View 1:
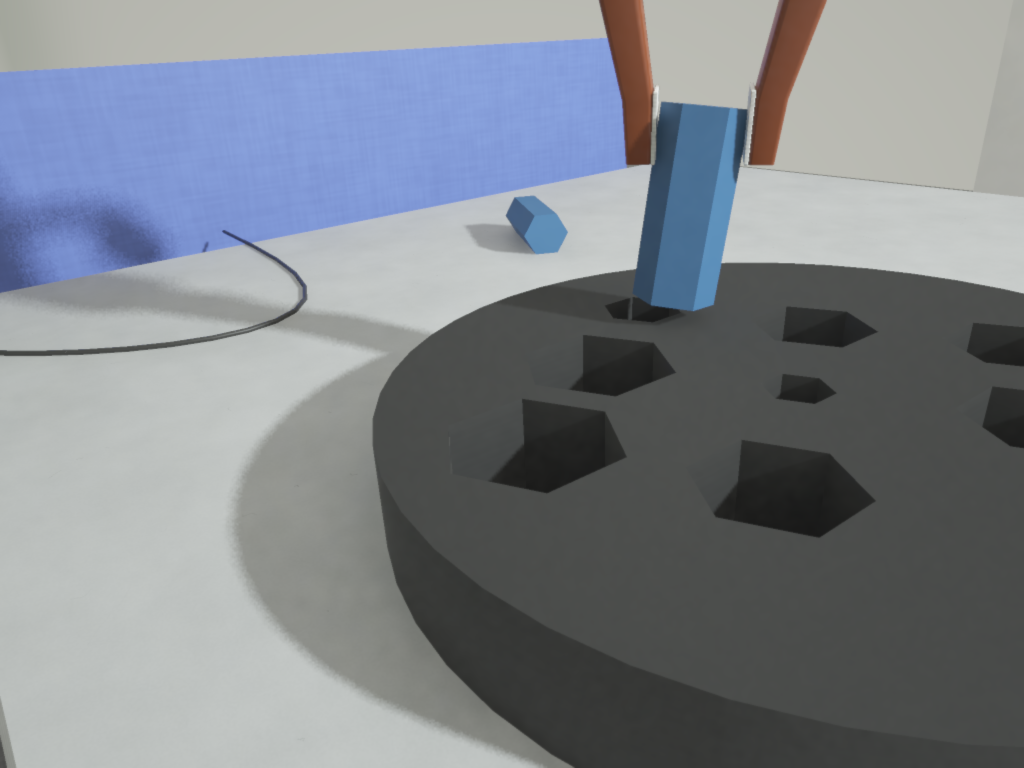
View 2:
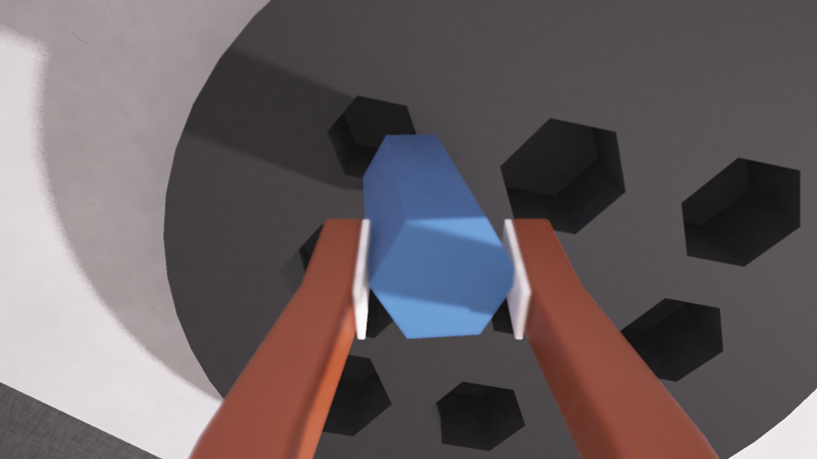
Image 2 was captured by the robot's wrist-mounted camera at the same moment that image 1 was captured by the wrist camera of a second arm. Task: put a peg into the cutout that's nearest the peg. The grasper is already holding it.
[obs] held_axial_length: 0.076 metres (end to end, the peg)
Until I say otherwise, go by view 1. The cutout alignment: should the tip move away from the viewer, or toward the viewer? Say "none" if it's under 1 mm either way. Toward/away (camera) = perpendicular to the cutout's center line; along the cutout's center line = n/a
away
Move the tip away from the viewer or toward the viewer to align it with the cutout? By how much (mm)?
away, 10.1 mm
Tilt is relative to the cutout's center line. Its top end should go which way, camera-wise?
Toward the camera.
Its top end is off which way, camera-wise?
Away from the camera.
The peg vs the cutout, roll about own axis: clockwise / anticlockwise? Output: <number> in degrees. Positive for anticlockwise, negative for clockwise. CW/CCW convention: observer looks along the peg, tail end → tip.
11
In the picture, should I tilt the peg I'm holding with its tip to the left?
No
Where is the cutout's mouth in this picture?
(642, 309)
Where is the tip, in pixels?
(672, 299)
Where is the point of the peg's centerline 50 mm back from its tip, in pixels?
(693, 176)
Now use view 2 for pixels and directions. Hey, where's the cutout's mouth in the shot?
(374, 141)
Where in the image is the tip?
(411, 175)
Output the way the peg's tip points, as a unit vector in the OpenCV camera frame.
[-0.10, -0.40, 0.91]
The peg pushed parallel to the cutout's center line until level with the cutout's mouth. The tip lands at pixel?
(411, 167)
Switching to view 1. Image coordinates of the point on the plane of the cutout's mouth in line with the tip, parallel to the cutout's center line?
(671, 317)
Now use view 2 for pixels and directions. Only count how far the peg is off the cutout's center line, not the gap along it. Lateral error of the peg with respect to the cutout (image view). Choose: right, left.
Right
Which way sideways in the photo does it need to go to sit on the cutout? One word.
left
